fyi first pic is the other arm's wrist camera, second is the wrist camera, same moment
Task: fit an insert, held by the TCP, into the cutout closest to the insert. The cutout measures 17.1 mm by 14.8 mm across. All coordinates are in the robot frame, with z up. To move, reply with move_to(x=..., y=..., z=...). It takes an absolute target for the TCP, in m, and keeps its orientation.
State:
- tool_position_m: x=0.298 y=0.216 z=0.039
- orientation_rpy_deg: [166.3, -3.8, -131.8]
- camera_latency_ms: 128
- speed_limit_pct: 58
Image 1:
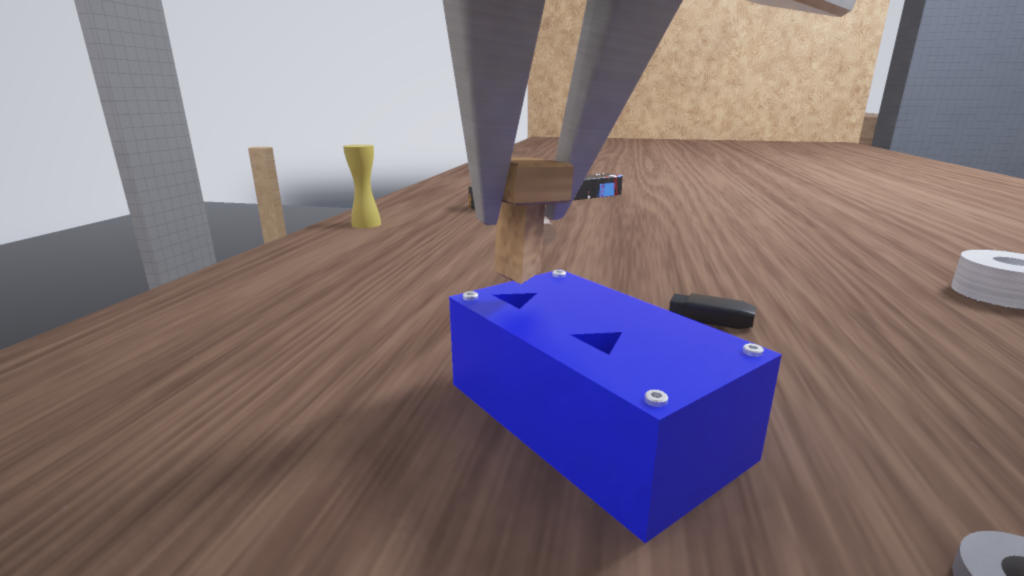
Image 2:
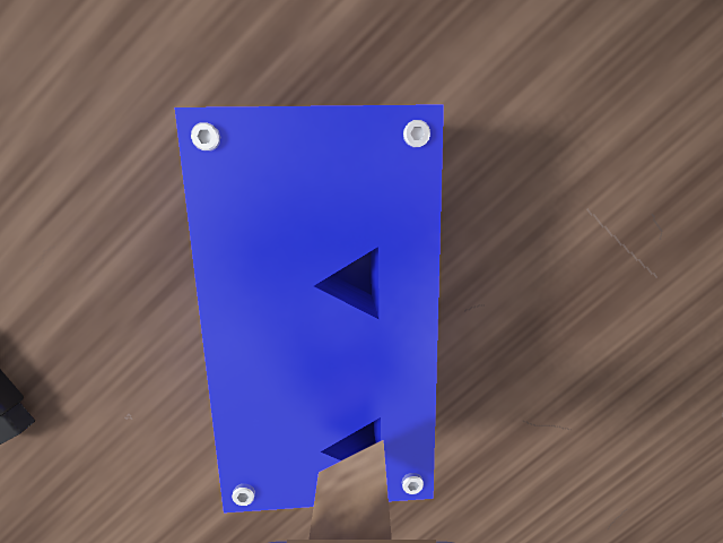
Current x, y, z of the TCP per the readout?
x=0.298 y=0.216 z=0.039

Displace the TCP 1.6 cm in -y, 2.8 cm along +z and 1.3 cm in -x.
move_to(x=0.285, y=0.200, z=0.067)

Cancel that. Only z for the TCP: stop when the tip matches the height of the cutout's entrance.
move_to(x=0.298, y=0.216, z=0.031)
